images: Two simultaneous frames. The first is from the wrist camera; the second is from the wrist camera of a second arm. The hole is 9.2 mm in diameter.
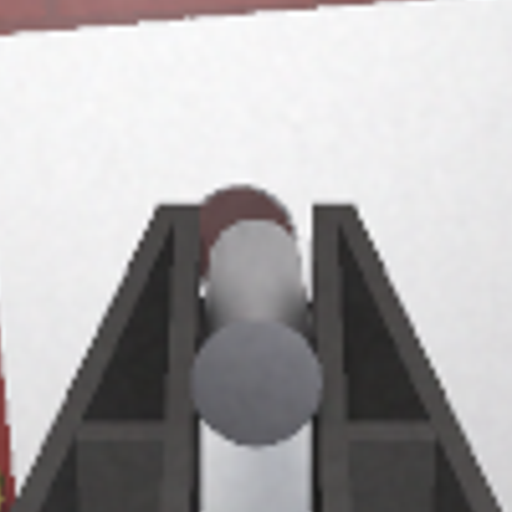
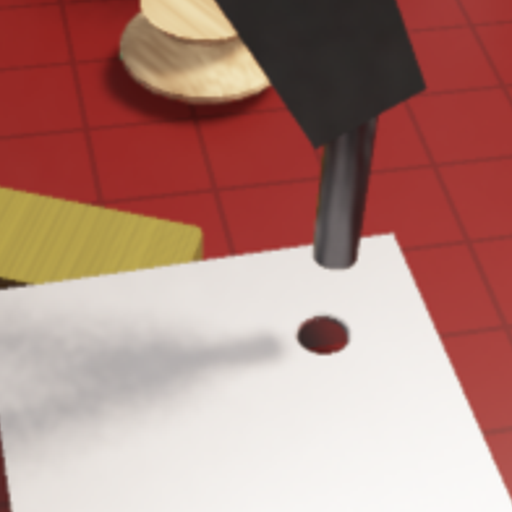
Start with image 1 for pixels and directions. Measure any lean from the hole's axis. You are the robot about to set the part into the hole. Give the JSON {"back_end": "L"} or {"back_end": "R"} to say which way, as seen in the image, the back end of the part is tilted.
{"back_end": "L"}

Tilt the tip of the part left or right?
Left

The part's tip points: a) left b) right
b
